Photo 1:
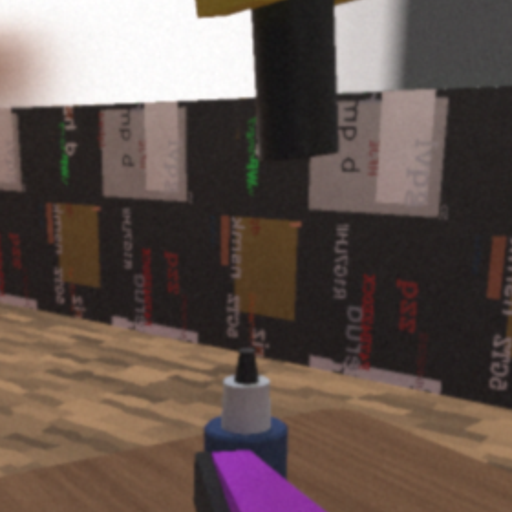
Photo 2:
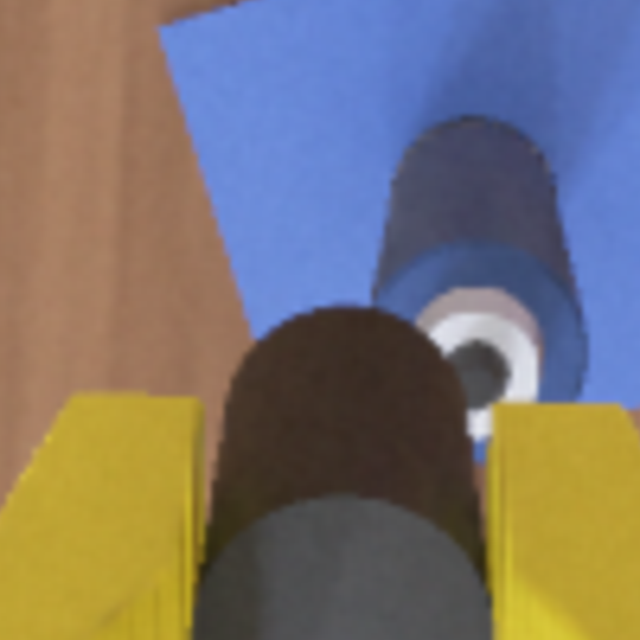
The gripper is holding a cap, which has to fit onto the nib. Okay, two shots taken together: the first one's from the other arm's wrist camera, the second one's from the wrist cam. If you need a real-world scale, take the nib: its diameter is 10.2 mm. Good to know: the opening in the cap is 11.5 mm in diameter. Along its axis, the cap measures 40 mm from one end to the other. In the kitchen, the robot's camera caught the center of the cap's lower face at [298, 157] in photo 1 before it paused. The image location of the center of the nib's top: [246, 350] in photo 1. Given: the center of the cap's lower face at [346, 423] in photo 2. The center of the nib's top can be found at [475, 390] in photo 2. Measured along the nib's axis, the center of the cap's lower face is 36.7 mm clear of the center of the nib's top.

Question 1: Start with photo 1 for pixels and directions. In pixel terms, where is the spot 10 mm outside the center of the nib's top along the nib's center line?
[247, 301]

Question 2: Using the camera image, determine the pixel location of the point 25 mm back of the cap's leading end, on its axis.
[292, 12]

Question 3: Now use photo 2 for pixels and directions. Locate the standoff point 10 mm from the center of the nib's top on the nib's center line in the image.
[476, 415]

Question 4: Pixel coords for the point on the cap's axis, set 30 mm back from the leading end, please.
[343, 578]

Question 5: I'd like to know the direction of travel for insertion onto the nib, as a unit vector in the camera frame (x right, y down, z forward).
[0.06, -0.21, 0.98]

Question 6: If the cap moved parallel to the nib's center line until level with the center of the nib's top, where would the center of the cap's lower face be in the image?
[364, 328]

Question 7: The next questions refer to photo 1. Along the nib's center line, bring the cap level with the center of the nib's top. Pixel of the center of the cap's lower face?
[292, 348]

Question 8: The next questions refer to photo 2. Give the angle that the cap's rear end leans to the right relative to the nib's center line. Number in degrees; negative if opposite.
2

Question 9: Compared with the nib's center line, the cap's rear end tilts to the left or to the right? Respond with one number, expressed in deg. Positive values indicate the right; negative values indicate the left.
2

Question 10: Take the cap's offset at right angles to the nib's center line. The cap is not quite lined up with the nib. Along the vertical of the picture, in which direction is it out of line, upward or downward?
Upward

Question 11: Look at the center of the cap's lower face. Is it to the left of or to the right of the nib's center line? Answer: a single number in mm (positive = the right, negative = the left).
-7.8

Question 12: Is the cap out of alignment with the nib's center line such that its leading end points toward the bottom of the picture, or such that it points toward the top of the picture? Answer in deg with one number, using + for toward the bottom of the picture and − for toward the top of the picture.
-5

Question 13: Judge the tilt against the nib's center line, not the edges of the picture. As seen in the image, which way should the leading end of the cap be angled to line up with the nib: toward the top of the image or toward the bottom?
bottom
